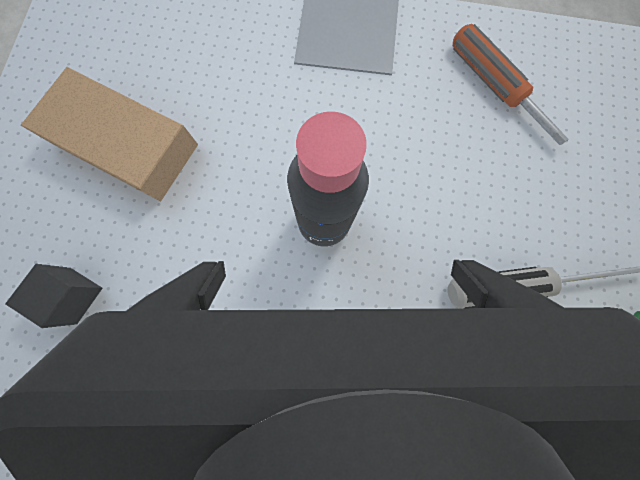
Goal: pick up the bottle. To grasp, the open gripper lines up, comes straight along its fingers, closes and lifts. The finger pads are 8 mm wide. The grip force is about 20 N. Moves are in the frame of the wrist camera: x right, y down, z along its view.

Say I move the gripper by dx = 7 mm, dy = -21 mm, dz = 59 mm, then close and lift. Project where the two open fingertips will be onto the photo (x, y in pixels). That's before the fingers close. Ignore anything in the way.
(264, 228) and (422, 227)

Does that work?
No.

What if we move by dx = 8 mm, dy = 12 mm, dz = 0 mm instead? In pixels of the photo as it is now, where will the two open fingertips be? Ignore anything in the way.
(242, 295) and (468, 293)

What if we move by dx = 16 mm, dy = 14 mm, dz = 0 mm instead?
(261, 299) and (487, 297)

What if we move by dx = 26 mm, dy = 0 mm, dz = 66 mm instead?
(294, 259) and (447, 258)

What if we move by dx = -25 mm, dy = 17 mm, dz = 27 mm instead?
(194, 294) and (384, 293)

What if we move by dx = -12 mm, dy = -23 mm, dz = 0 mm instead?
(199, 218) and (425, 217)

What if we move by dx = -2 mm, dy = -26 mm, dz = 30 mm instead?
(238, 216) and (424, 216)

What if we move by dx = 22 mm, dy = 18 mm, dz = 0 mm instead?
(273, 308) and (499, 306)

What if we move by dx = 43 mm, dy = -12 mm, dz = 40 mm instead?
(318, 241) and (493, 241)
